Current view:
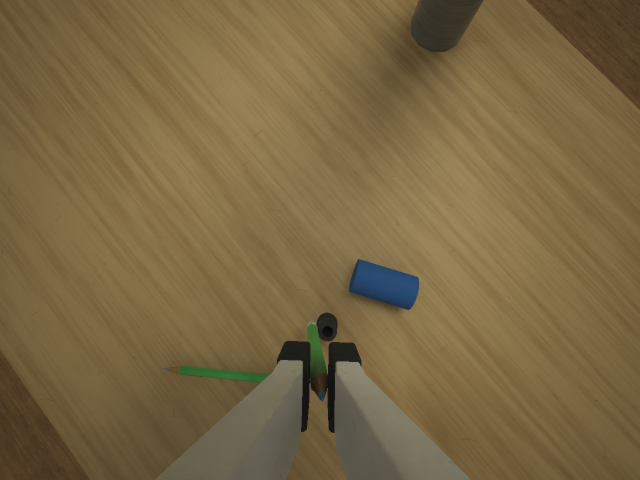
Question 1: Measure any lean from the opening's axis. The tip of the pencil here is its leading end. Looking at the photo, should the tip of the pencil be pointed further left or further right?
It should be pointed further right.
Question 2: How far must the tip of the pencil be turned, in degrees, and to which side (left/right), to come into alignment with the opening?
4 degrees, right
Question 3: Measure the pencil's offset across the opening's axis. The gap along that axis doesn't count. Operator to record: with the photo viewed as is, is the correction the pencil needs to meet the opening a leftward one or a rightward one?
Rightward
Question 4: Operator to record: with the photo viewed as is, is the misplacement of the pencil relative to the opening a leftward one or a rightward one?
Leftward
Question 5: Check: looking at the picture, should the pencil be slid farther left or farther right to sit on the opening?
Farther right
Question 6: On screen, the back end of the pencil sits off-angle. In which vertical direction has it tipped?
Up
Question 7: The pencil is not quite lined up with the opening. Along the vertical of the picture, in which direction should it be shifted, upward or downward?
Downward
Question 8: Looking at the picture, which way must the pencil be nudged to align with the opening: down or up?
Down
